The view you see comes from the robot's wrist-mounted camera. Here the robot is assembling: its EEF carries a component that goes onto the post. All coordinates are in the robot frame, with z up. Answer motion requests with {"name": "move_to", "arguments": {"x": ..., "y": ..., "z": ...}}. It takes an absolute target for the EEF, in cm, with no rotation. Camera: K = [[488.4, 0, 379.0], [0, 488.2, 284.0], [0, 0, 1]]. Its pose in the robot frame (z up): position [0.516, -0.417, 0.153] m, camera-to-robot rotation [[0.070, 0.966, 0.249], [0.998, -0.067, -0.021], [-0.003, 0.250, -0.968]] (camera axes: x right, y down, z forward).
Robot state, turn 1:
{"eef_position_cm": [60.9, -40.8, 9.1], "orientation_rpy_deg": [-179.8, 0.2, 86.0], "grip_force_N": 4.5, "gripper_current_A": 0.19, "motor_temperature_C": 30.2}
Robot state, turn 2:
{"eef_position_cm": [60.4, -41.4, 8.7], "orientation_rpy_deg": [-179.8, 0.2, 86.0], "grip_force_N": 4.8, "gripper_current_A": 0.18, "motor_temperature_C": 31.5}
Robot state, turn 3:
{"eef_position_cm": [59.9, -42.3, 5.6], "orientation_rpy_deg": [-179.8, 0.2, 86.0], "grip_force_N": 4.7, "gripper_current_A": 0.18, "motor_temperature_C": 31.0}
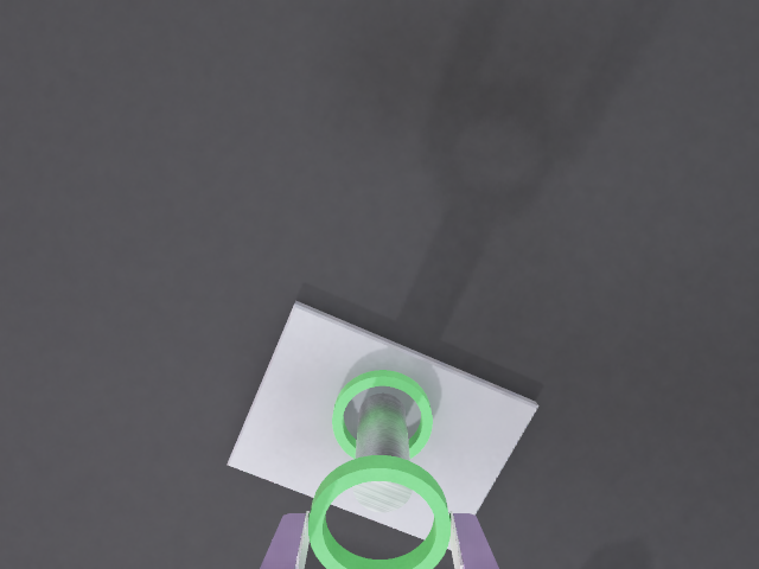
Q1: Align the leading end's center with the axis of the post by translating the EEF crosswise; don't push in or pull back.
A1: {"name": "move_to", "arguments": {"x": 60.0, "y": -42.2, "z": 5.6}}

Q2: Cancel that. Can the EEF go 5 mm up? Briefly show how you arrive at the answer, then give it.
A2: Now at [59.9, -42.3, 5.6]
Move by [0.0, 0.0, 0.5]
x: 59.9 + 0.0 = 59.9
y: -42.3 + 0.0 = -42.3
z: 5.6 + 0.5 = 6.1
So: {"name": "move_to", "arguments": {"x": 59.9, "y": -42.3, "z": 6.1}}

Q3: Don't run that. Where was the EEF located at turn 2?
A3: [60.4, -41.4, 8.7]
